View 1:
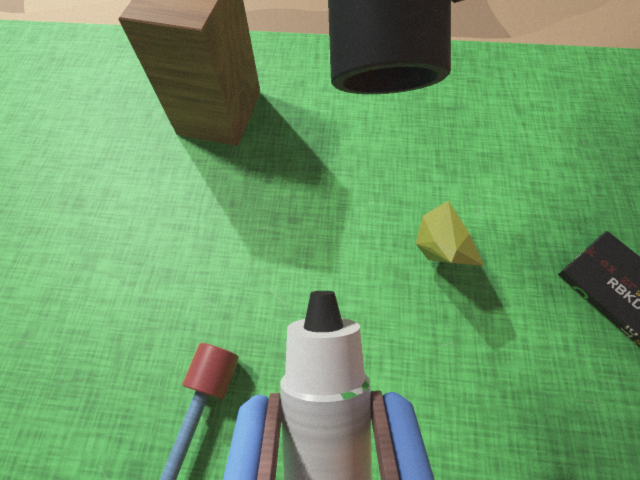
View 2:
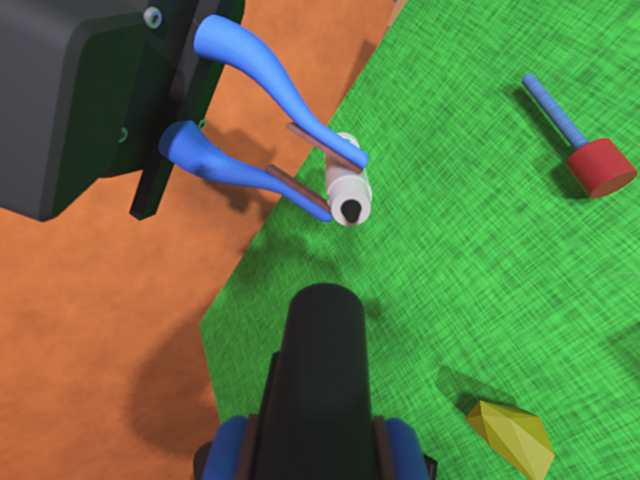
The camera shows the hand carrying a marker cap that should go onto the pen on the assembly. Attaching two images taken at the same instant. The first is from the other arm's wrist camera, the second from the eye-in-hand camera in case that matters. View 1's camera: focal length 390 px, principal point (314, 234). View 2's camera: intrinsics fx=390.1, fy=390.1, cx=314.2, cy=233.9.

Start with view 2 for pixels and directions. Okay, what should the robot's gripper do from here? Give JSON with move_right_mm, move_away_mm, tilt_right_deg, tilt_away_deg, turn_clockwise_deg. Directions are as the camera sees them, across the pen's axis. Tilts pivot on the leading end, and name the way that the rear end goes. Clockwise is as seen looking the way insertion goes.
{"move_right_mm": 8.1, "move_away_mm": -6.8, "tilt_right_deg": 3, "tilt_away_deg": 3, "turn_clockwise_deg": 0}

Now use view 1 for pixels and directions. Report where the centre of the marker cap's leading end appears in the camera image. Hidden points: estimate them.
(389, 81)

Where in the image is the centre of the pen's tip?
(322, 292)

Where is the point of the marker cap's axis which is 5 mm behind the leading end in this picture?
(388, 43)

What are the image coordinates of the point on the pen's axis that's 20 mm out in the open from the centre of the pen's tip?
(318, 160)

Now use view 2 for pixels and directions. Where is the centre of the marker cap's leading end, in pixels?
(326, 313)

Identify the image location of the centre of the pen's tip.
(352, 217)

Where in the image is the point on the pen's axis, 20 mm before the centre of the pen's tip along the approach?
(358, 257)

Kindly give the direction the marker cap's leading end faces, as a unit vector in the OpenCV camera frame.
[0.07, -0.46, 0.89]

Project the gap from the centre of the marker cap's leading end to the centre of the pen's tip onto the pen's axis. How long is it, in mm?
30.3 mm

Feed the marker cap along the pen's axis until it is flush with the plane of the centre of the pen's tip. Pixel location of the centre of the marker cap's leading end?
(324, 241)

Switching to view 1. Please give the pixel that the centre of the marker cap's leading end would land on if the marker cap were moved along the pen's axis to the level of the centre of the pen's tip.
(393, 294)
